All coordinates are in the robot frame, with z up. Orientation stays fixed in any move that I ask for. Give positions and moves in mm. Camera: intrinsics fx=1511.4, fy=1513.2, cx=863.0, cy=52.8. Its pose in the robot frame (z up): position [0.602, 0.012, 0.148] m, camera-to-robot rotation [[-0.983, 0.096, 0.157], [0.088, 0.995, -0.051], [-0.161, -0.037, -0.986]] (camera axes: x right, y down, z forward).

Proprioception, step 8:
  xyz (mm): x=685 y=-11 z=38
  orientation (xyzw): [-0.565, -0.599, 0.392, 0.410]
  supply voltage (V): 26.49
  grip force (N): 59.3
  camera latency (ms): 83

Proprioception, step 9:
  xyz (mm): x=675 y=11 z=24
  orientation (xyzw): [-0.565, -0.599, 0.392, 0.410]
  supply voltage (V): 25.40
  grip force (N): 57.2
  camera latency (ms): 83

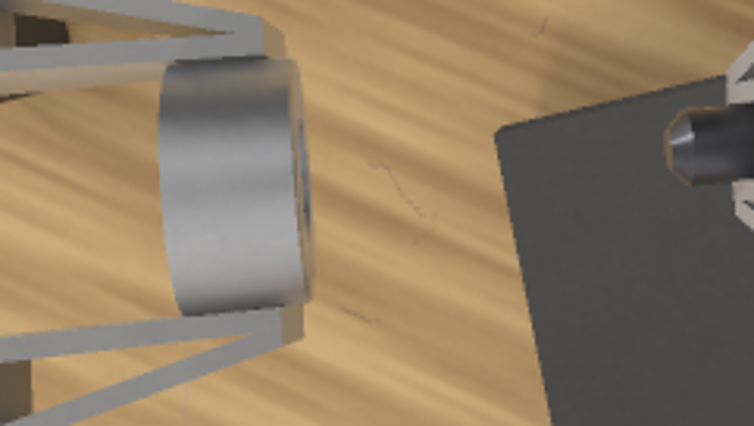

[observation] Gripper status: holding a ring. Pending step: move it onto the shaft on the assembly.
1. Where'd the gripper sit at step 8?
x=685 y=-11 z=38
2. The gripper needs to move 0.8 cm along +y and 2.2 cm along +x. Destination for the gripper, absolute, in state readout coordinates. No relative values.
x=697 y=19 z=24
